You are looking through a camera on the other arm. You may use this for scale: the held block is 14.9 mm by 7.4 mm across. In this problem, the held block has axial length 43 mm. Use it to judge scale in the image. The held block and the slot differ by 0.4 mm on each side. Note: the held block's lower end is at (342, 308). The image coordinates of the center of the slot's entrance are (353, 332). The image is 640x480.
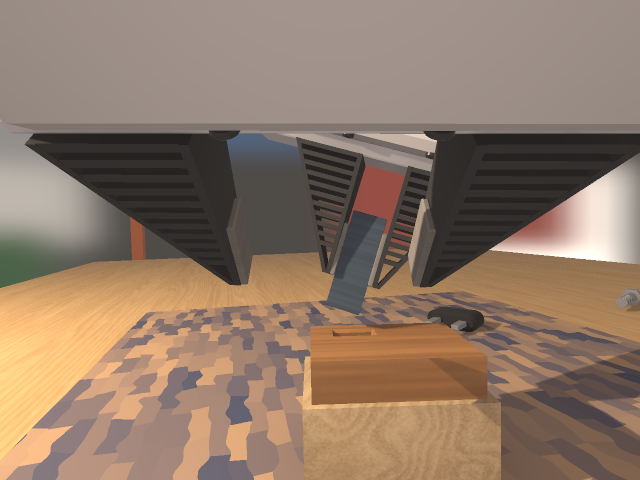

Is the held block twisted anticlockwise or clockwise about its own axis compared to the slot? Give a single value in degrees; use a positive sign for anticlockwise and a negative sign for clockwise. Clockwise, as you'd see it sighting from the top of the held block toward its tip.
-11
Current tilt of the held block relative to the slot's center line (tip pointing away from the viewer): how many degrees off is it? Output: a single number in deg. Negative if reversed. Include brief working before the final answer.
If it were straight, the held block would be seen about 78° from end-on
It's seen about 80° from end-on
Its top leans 80 - 78 = 2° away from the viewer, so its tip points toward the viewer
Answer: -2
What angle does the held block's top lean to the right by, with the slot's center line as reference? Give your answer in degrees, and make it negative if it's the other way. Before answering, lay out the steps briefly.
Tip at (342, 308)
30 mm back along its center line: (362, 243)
If it were straight, that would be at (341, 240)
The difference has a component of 21.0 px to the right
At about 2.3 px/mm, that's 21.0 / 2.3 = 9.1 mm
Its top leans asin(9.1 / 30) = 18° that way, so its tip points to the left
Answer: 18
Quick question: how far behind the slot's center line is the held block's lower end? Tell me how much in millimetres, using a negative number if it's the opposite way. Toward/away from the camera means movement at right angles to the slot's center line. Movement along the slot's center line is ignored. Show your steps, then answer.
Tip at (342, 308), slot at (353, 332)
Gap along the axis ≈ 9.1 mm
Pushed straight in, it lands at (343, 329)
Its miss has a component of 3.0 px away from the viewer
Scale that way ≈ 0.63 px/mm
Offset = 3.0 / 0.63 = 4.8 mm
Answer: 4.8
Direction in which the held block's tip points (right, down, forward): [-0.28, 0.96, 0.02]
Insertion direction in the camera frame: [0.03, 1.00, 0.04]
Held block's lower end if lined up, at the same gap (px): (353, 311)
